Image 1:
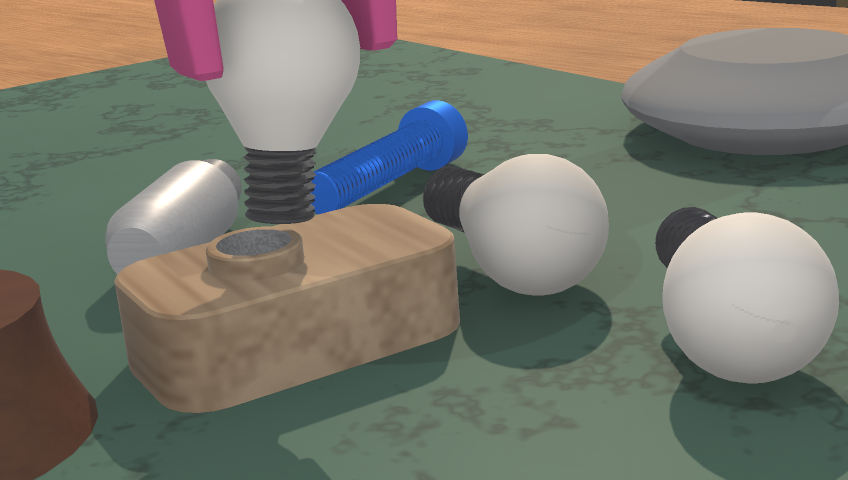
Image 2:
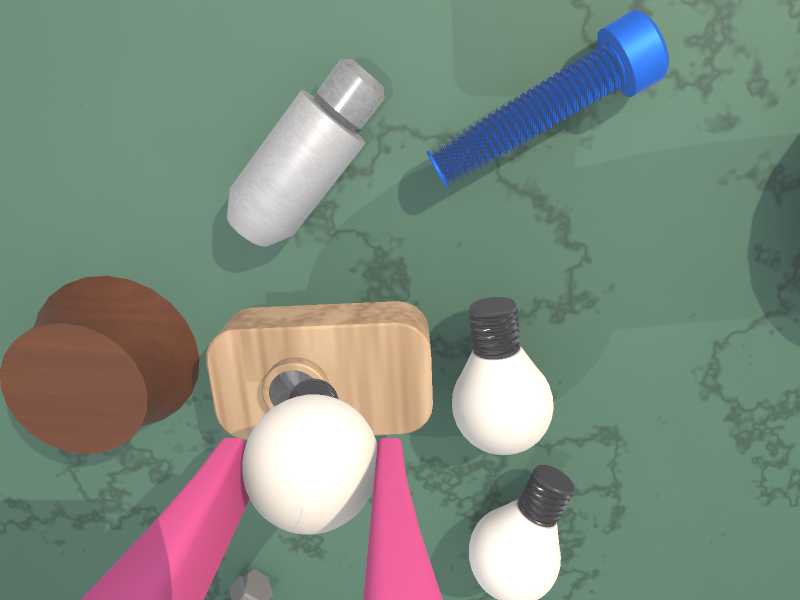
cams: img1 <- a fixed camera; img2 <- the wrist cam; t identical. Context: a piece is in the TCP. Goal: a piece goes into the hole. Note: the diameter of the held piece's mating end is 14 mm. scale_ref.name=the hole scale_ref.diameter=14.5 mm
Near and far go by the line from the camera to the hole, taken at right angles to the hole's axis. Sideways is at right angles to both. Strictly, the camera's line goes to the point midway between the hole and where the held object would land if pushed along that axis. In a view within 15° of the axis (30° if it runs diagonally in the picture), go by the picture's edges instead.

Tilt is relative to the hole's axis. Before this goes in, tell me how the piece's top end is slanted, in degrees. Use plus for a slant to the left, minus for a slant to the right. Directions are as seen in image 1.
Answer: -7°

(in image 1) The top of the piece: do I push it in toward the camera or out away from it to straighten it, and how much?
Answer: In toward the camera, 6 degrees

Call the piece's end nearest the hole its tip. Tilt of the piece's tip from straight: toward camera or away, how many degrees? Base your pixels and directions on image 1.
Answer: Toward, 6°

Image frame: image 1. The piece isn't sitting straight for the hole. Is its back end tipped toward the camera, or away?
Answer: Away

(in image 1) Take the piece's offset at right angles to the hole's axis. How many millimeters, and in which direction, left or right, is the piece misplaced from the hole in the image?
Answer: 5.5 mm, right

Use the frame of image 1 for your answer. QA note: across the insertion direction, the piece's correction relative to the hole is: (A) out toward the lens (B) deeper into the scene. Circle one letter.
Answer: A

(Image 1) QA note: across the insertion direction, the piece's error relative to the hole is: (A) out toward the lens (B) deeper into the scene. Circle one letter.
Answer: B
